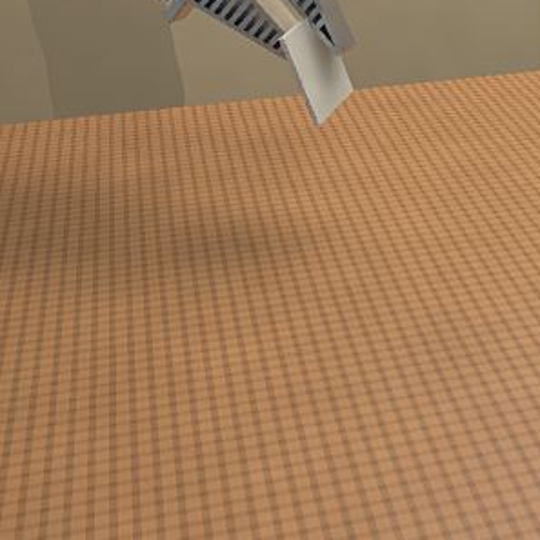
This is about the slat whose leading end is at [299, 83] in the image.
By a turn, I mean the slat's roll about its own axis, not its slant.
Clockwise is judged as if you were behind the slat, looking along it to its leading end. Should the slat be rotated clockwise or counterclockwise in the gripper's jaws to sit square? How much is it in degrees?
29° clockwise
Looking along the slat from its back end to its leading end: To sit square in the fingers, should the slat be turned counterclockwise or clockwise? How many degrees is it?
29° clockwise
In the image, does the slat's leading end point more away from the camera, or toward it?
toward
